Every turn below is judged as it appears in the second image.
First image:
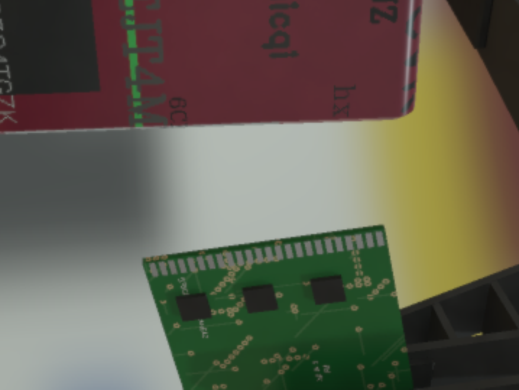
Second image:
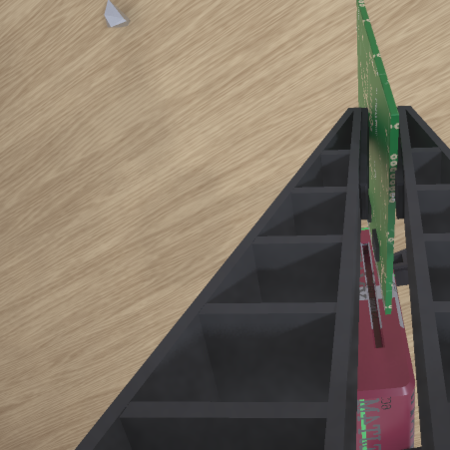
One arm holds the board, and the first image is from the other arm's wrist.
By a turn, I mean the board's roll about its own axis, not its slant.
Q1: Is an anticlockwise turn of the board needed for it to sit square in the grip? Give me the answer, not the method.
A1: no
